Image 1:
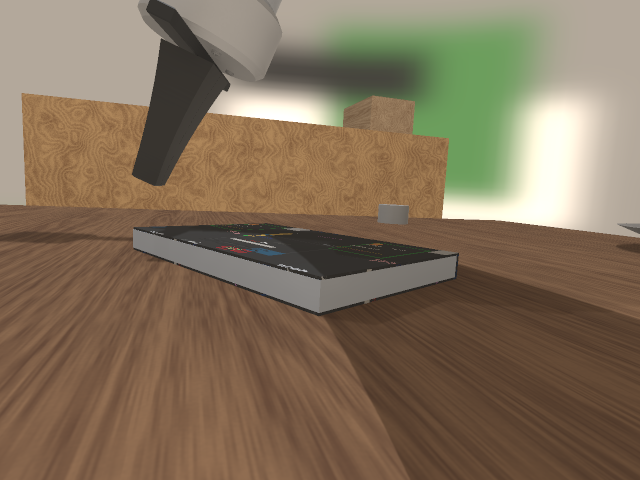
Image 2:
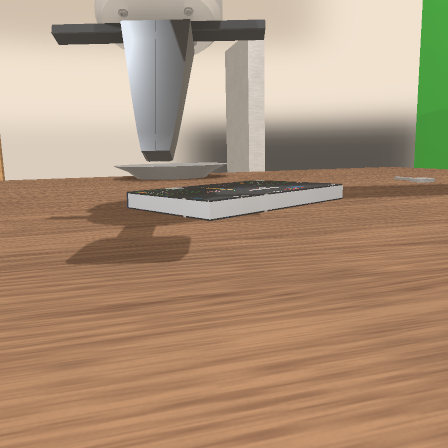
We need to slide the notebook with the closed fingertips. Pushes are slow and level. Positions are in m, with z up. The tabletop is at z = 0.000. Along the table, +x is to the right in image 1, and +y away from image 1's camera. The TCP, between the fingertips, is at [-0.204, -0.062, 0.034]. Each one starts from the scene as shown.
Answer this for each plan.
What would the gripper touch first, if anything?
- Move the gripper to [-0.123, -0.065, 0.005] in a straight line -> The notebook
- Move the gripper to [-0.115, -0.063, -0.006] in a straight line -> The notebook
